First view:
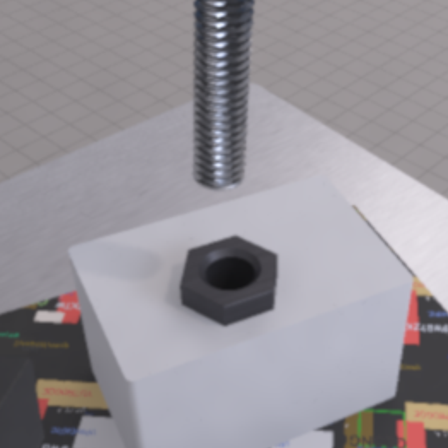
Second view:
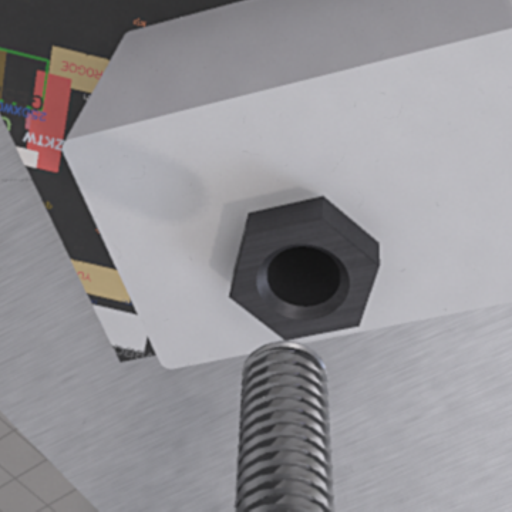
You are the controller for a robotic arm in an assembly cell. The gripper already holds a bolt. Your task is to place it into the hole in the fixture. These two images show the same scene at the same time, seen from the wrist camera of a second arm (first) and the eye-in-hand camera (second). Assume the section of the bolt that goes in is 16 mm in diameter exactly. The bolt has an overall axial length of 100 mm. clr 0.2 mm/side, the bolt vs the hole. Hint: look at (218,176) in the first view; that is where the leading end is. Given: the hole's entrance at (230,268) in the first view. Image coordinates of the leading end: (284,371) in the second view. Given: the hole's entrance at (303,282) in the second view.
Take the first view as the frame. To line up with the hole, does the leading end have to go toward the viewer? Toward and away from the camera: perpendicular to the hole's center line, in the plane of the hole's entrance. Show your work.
The first view: leading end at (218,176), hole at (230,268)
The second view: leading end at (284,371), hole at (303,282)
Let g be the gap along the axis, d the offset away from the first view's camera, and s the offset to the right in the first view
s ≈ -2.3 mm
In the first view it looks 28.0 mm out along the axis: 0.73 g + 0.68 d = 28.0
In the second view it looks 16.3 mm out along the axis: 0.6 g - 0.8 d + 0.02 s = 16.3
Solving: g = 33.8 mm, d = 4.9 mm
Answer: Yes
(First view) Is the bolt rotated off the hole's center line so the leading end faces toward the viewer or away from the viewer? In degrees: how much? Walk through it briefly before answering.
If it were straight, the bolt would be seen about 53° from end-on
It's seen about 54° from end-on
Its tail end leans 54 - 53 = 1° away from the viewer, so its leading end points toward the viewer
Answer: Toward, 1°
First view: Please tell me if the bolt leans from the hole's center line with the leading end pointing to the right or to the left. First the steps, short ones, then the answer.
Leading end at (218,176)
50 mm back along its center line: (223,24)
If it were straight, that would be at (211,24)
The difference has a component of 11.9 px to the right
At about 3.82 px/mm, that's 11.9 / 3.82 = 3.1 mm
Its tail end leans asin(3.1 / 50) = 4° that way, so its leading end points to the left
Answer: Left
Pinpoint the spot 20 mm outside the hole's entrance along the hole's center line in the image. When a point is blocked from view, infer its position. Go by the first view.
(228,221)
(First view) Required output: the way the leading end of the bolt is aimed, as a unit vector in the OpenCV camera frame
[-0.10, 0.77, 0.64]
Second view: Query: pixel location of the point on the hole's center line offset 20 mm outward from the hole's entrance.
(298,344)
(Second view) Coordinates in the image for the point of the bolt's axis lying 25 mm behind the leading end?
(284,480)
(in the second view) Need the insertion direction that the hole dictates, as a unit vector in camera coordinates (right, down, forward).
[0.06, -0.45, 0.89]
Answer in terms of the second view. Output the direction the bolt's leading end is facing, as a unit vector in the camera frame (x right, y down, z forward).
[0.00, -0.45, 0.89]
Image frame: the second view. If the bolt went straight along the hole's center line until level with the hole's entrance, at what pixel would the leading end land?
(294,262)
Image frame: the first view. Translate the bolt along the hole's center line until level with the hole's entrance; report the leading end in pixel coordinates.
(222,258)
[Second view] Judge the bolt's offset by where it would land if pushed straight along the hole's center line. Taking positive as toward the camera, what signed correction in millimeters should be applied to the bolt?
-5.1 mm
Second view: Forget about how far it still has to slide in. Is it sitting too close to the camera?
Yes
